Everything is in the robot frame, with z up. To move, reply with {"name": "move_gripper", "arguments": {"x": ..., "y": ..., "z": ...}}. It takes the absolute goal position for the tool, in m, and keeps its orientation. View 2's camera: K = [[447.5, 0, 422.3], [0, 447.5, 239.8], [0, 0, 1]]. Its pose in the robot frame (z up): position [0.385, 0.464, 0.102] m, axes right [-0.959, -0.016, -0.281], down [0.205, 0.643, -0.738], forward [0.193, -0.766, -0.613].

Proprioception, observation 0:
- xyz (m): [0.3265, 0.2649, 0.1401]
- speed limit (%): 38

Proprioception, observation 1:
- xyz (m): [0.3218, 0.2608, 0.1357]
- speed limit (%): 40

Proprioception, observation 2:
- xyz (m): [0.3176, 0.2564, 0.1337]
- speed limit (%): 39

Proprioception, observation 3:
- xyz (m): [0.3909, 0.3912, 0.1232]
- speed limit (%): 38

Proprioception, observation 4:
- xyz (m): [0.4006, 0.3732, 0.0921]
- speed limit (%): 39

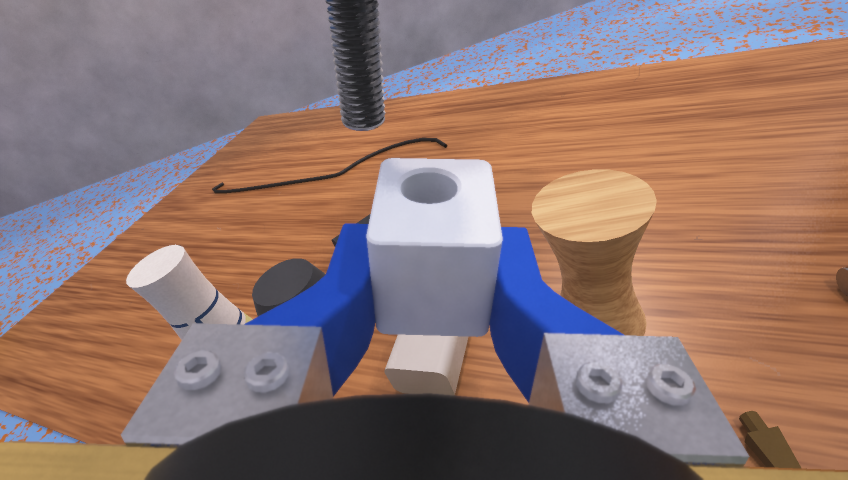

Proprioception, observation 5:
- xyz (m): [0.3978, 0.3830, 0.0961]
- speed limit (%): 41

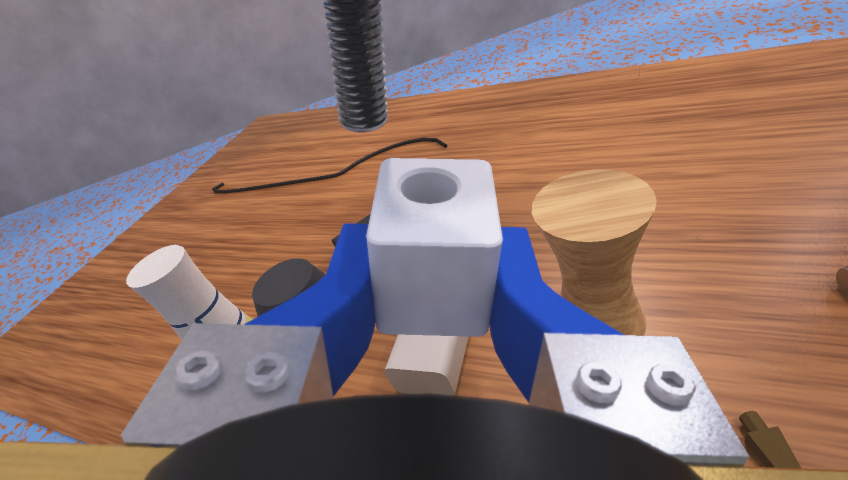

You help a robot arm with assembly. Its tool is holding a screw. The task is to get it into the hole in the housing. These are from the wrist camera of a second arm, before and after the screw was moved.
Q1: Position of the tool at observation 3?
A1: [0.3909, 0.3912, 0.1232]

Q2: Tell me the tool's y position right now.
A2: 0.3830
